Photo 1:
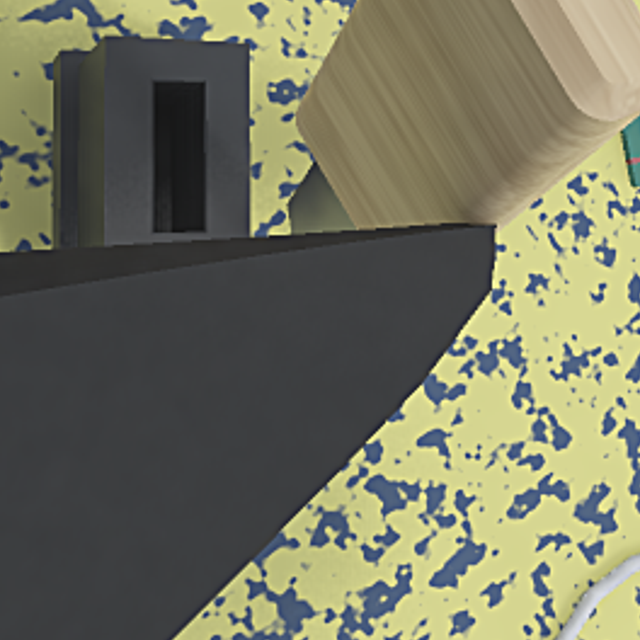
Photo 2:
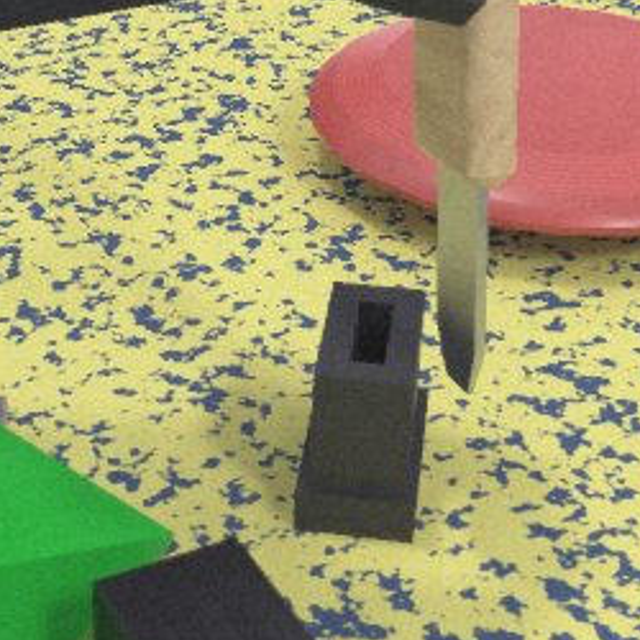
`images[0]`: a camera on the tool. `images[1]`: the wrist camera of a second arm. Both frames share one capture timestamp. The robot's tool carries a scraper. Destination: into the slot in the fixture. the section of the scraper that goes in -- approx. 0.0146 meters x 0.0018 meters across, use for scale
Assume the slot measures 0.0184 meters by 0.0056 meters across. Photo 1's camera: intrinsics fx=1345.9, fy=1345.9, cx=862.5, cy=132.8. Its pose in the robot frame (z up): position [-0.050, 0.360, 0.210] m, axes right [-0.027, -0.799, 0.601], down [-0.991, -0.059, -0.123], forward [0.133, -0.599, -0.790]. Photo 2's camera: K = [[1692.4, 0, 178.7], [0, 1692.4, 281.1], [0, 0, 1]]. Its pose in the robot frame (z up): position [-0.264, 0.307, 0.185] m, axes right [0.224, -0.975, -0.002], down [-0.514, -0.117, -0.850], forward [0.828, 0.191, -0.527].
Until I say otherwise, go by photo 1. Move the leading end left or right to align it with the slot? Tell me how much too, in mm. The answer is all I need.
left, 16 mm

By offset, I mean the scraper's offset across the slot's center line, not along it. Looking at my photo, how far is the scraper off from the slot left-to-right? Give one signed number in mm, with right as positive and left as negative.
+16 mm

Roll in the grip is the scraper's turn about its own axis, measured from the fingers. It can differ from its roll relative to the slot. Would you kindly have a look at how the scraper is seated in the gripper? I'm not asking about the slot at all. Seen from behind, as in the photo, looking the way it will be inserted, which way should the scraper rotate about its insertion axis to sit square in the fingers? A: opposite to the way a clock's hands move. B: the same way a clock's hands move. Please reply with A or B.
B

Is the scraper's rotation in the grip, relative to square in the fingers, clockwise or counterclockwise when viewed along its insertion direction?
Counterclockwise

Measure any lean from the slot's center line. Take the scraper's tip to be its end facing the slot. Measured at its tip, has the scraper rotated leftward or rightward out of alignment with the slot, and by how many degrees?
Rightward, 5°

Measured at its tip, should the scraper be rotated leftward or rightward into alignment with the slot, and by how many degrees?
Leftward, 5°

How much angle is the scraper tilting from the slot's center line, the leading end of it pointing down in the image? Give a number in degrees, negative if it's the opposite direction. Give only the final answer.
10

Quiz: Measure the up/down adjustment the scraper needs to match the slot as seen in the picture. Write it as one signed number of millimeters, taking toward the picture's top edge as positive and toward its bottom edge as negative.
+13 mm

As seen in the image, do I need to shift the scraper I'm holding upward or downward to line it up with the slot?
upward

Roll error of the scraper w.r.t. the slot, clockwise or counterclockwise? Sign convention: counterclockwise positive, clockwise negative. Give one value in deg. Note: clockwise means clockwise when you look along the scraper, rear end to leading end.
26

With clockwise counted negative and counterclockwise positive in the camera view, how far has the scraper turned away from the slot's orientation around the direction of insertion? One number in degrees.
+26°
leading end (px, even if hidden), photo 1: (312, 267)
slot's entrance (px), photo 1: (179, 156)
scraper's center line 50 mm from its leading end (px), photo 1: (408, 149)
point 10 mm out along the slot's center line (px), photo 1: (196, 146)
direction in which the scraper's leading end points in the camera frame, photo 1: [-0.51, 0.31, 0.80]
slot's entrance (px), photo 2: (372, 331)
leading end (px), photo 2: (459, 384)
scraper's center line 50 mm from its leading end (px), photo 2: (463, 72)
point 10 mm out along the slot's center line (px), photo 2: (375, 279)
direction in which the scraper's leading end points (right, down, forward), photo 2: [0.05, 0.94, 0.35]
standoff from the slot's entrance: 1 mm
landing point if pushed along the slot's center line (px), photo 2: (459, 389)
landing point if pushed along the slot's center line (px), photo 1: (310, 267)

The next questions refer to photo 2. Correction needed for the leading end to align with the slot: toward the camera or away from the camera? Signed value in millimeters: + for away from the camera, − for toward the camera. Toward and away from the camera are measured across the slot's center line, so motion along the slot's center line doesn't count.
14

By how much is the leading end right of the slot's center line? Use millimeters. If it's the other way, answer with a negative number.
15

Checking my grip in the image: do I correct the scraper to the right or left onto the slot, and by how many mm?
Left, 15 mm
